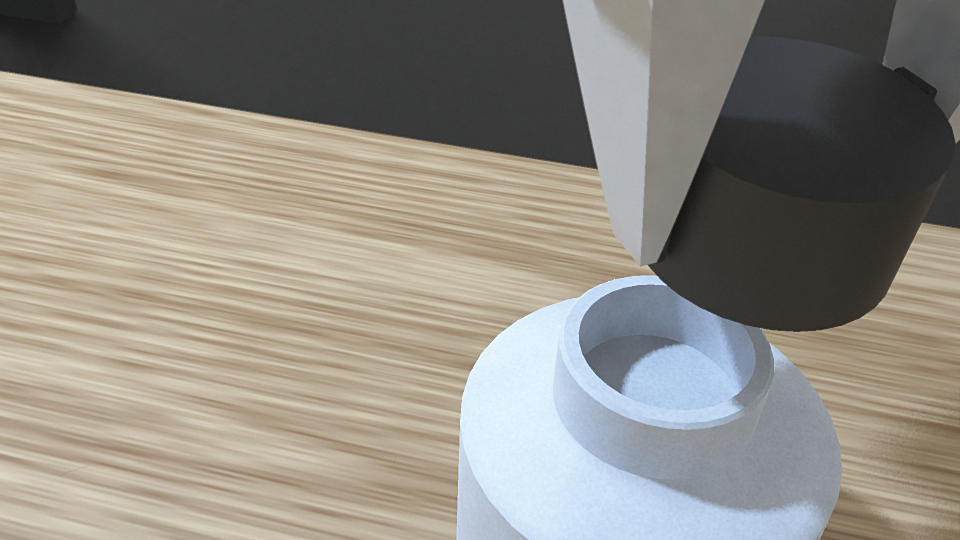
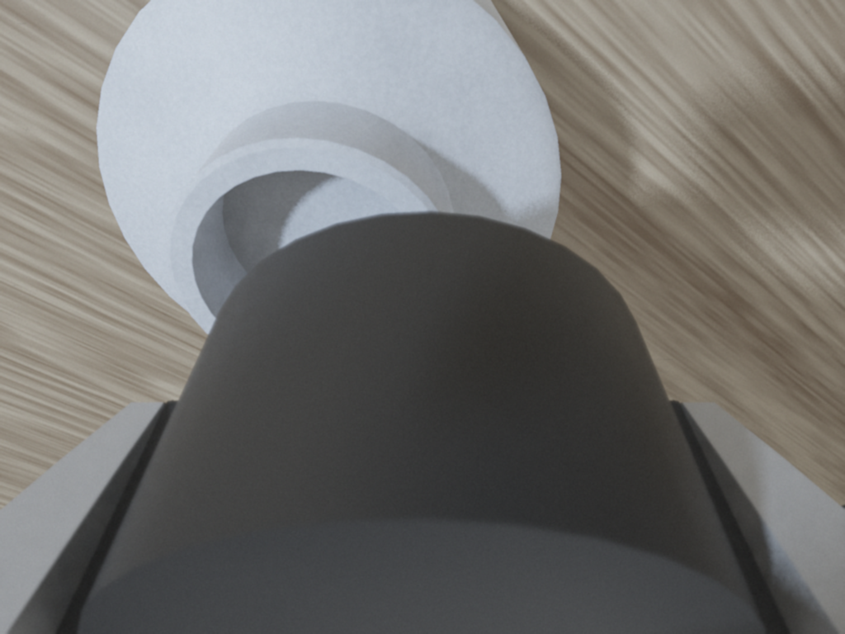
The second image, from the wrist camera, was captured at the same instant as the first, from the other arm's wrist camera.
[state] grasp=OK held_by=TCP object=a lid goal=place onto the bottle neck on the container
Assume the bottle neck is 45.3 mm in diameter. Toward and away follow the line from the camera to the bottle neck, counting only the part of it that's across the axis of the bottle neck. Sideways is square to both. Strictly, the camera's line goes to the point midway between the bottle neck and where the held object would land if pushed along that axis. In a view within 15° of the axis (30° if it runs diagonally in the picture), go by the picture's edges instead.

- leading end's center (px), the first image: (760, 237)
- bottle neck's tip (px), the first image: (666, 342)
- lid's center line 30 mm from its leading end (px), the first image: (802, 112)
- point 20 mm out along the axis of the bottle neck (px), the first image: (683, 271)
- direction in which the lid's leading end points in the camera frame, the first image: [-0.04, 0.72, 0.69]
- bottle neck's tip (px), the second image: (314, 282)
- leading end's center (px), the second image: (425, 394)
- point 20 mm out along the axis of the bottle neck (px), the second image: (289, 371)
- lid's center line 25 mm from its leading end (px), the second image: (421, 611)
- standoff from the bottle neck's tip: 24 mm
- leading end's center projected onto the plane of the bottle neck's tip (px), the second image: (424, 283)
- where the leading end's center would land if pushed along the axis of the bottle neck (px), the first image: (734, 322)

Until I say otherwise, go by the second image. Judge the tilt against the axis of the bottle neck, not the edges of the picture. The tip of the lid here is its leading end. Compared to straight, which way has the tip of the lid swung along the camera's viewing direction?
Toward the camera

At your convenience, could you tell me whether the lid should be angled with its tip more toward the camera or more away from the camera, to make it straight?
Away
